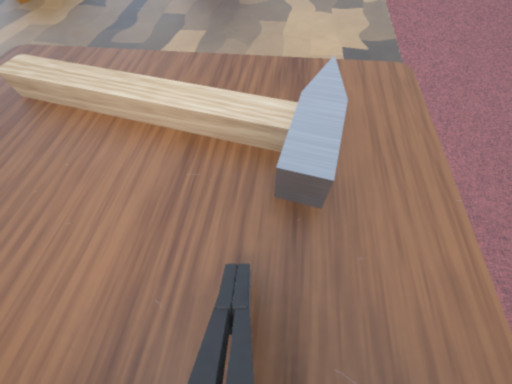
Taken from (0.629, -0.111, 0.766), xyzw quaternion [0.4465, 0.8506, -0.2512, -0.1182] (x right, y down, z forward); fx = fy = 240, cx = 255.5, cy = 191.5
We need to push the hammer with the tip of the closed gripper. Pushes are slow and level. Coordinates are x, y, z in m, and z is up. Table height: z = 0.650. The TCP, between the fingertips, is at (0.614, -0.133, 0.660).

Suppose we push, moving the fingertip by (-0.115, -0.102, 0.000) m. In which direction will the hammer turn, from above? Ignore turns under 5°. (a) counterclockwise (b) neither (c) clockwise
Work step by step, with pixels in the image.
The push goes from (238, 275) to (222, 70).
In the image, it goes mostly up.
The center of mass is at (290, 127). Projected to the push's height, it's at (289, 131).
The push's line passes left of the center of mass.
Pushing up, left of the center of mass, turns it clockwise.
Answer: c

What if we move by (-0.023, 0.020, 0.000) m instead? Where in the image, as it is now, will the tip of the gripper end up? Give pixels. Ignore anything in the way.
(306, 257)
